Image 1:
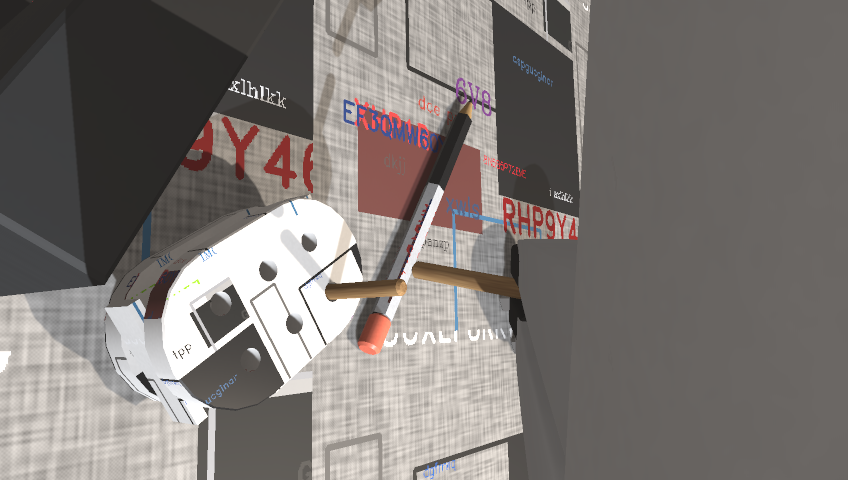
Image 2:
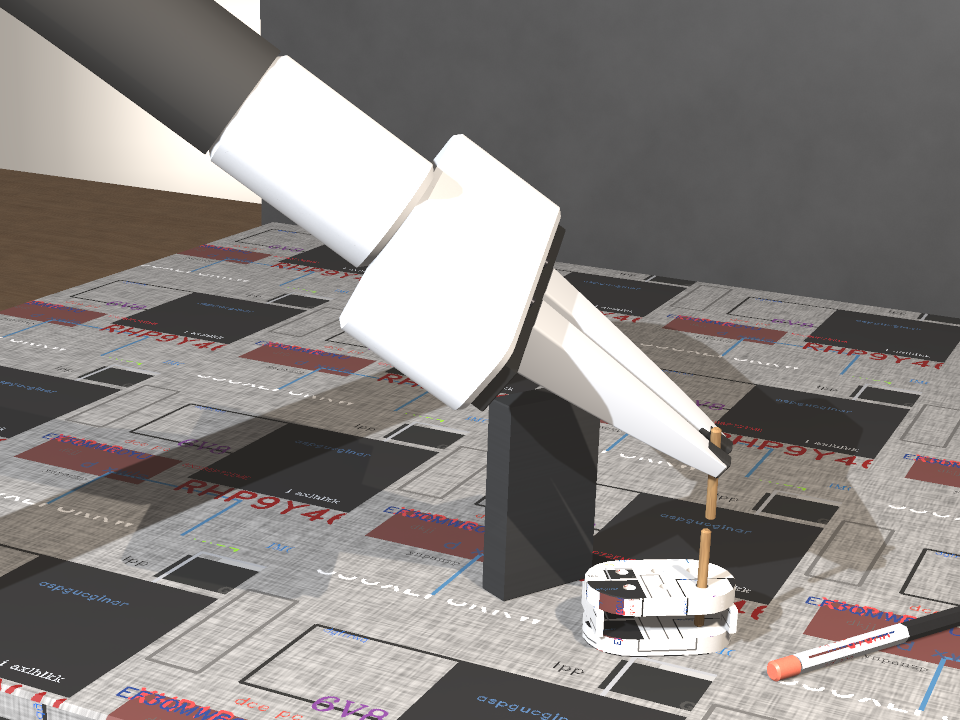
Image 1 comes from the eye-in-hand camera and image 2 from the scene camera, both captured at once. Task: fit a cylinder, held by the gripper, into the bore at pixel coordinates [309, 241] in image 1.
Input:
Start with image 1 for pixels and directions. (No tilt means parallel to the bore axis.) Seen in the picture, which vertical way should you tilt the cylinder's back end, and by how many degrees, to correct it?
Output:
Up, 13°

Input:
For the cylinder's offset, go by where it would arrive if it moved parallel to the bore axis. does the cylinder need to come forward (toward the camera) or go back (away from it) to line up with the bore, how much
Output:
forward, 6.8 mm

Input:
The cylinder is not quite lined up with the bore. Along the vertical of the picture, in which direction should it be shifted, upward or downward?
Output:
Upward

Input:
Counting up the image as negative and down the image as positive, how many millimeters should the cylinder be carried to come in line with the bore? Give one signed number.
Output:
-9.8 mm

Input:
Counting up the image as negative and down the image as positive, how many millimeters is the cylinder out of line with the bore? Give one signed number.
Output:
+9.8 mm
